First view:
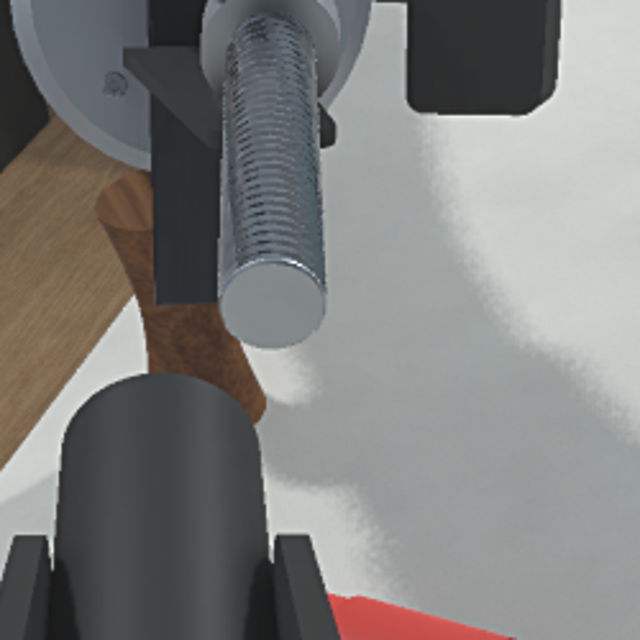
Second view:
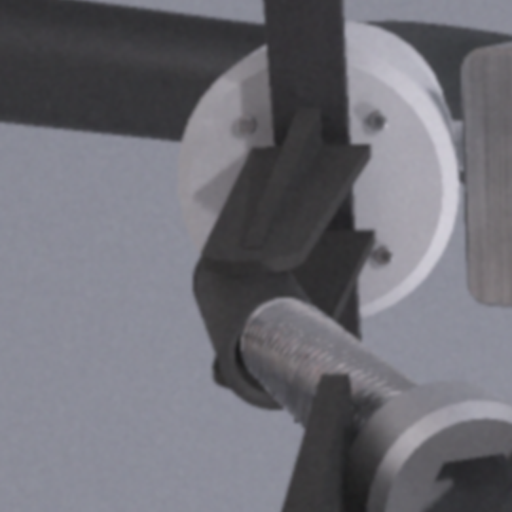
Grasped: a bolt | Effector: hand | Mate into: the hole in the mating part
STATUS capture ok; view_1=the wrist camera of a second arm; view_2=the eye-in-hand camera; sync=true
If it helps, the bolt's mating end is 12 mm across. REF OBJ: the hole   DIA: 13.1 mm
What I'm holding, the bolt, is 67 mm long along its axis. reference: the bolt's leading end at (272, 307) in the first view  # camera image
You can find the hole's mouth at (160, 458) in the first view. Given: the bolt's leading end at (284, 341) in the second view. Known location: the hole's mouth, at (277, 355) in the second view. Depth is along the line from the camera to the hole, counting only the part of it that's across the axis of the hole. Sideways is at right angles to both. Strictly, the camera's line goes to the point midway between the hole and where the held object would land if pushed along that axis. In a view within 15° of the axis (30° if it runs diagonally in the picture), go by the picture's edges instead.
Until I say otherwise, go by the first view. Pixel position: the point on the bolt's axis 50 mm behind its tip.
(270, 83)
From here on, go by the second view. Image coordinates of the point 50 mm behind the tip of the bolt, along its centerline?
(410, 452)
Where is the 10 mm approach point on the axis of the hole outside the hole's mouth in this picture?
(287, 374)
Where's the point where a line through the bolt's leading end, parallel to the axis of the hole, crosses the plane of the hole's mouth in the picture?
(251, 282)
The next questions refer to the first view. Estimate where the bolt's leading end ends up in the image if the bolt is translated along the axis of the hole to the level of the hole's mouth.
(293, 485)
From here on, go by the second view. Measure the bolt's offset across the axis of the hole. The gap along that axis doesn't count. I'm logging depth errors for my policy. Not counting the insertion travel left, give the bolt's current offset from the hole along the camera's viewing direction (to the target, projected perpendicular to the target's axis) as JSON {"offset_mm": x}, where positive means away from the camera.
{"offset_mm": -12.3}
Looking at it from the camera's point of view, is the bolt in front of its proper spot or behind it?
front
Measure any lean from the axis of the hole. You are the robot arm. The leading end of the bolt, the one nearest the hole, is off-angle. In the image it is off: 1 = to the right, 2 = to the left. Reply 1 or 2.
2
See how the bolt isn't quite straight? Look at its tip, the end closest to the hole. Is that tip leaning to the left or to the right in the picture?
Left
